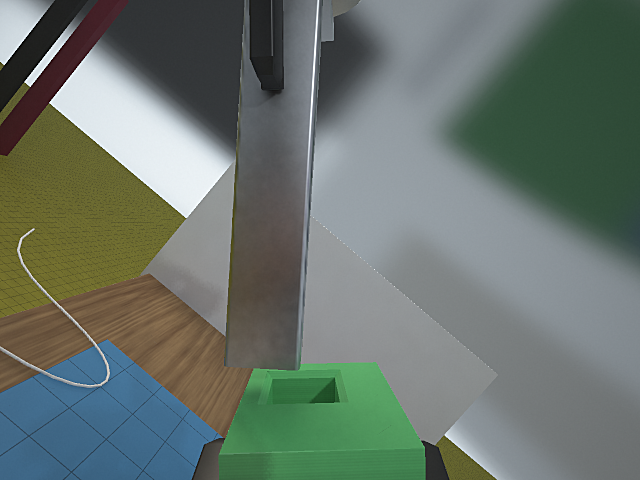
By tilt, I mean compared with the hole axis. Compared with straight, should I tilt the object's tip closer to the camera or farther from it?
Closer to the camera.

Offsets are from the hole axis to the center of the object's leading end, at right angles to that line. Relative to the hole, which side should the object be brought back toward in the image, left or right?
Right

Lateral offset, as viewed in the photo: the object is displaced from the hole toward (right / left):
Left

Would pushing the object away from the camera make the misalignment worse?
No

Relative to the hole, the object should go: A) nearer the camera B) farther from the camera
B

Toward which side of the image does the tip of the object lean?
Left

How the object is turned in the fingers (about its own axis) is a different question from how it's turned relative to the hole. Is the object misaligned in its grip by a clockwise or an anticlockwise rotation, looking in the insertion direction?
Anticlockwise
